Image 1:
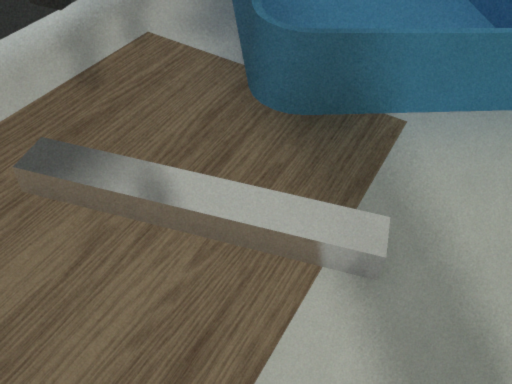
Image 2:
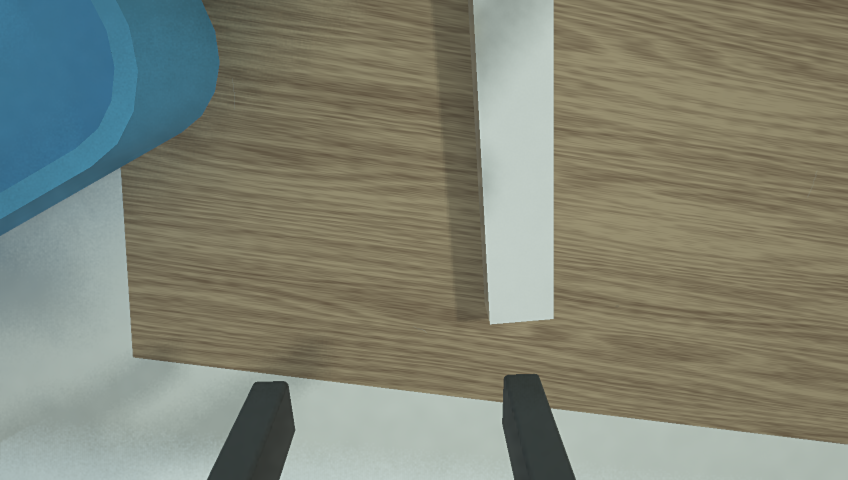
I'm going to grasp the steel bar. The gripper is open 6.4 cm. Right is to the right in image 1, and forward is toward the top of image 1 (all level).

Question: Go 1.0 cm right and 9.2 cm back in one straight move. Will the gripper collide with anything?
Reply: No
